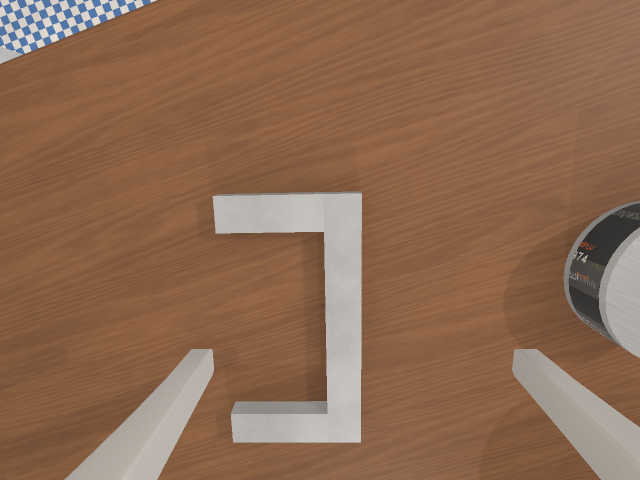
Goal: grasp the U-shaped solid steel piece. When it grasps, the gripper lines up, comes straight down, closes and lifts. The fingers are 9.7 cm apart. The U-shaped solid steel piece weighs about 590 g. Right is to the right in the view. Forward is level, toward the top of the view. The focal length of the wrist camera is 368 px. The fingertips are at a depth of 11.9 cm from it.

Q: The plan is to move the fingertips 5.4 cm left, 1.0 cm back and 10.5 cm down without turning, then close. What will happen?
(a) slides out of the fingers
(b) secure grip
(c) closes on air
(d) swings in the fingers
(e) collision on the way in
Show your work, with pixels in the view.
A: Open fingertips: (180, 282) and (337, 282)
Their height above the table: 0.4 cm
Way in: a finger hits the U-shaped solid steel piece at (338, 292).
Answer: e

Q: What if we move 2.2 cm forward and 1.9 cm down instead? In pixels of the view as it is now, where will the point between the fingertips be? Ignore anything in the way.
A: (358, 277)

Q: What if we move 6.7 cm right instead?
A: (572, 362)

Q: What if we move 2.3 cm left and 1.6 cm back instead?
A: (293, 402)

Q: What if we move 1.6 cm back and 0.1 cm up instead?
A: (362, 404)
